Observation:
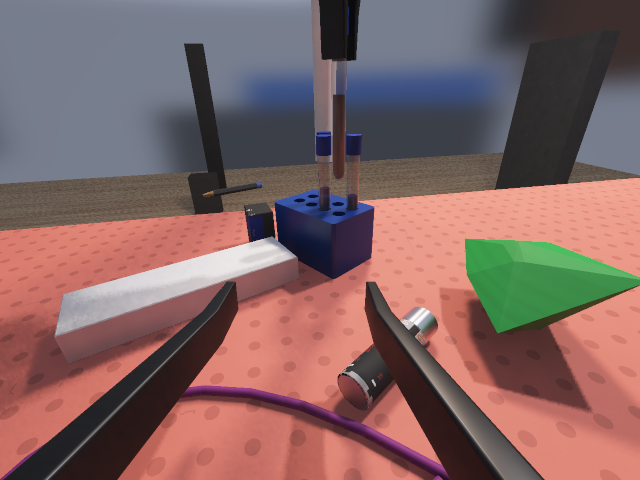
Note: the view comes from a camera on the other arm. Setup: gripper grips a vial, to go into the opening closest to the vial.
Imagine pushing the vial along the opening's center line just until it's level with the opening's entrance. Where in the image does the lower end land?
(338, 213)

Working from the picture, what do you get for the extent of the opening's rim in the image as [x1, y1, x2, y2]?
[332, 211, 345, 216]

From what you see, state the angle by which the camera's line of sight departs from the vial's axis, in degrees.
75°

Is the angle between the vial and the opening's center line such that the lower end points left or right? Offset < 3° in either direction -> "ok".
ok

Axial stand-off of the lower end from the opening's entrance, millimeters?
26.5 mm

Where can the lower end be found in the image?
(338, 179)

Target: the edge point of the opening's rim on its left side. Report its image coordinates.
(332, 213)

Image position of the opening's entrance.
(338, 213)

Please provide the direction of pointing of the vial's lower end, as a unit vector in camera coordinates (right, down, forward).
[0.03, 0.90, 0.44]
